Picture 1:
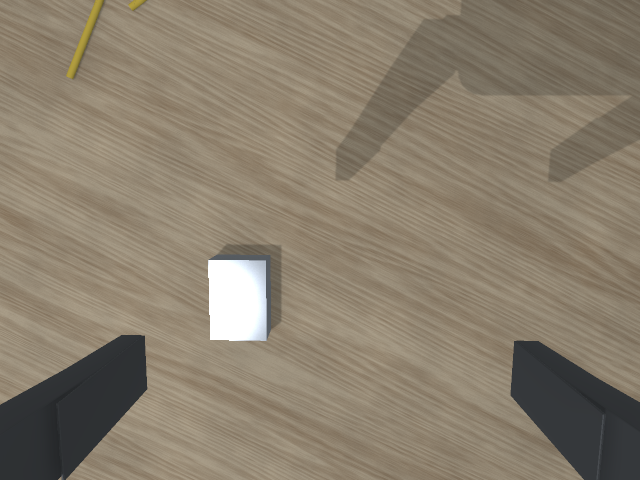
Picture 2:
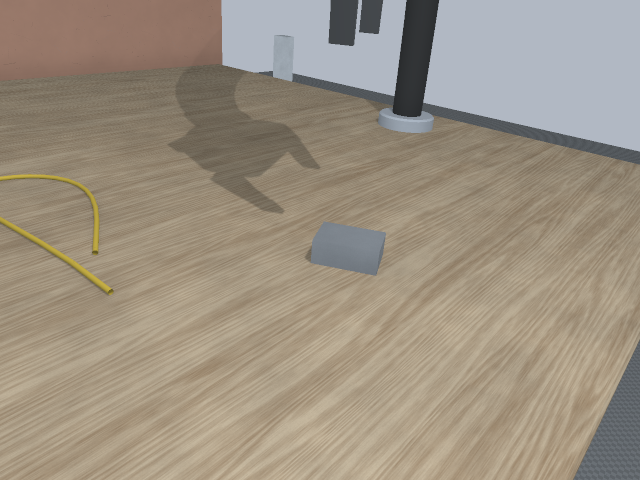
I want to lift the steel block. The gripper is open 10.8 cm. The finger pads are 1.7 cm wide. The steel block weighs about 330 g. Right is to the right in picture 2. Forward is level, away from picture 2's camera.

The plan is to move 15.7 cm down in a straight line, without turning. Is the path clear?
No.
